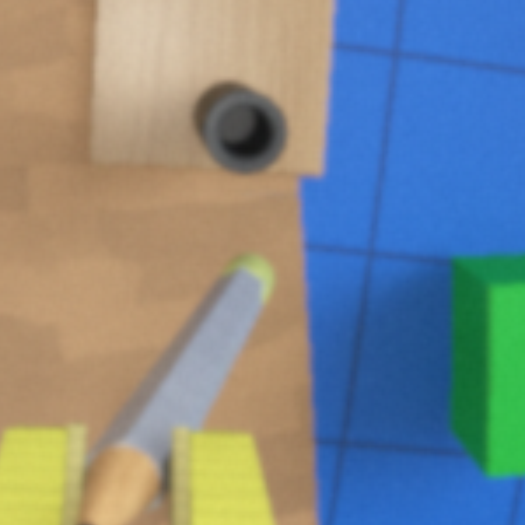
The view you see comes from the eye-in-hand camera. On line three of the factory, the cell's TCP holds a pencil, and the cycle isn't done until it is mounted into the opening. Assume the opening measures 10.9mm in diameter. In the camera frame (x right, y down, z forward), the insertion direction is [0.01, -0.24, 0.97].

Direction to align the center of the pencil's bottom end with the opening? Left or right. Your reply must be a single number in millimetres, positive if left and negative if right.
-1.3
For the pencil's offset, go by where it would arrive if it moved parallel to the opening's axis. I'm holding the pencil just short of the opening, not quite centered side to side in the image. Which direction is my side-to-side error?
Leftward.
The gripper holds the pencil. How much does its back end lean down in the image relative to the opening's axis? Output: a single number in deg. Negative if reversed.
1.0
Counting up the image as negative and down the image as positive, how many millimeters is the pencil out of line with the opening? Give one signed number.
+24.9 mm
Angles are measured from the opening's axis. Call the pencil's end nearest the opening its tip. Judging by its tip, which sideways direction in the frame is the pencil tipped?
Right
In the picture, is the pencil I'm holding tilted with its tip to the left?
No
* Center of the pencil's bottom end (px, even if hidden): [249, 277]
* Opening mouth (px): [245, 132]
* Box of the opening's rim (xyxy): [219, 106, 272, 158]
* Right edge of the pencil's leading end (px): [269, 278]
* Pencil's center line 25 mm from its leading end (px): [230, 307]
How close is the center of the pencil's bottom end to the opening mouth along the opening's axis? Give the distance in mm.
Can't tell exactly from nearly end-on: probably 13 to 41 mm. A side view would settle it.
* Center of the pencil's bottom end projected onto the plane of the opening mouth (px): [238, 251]
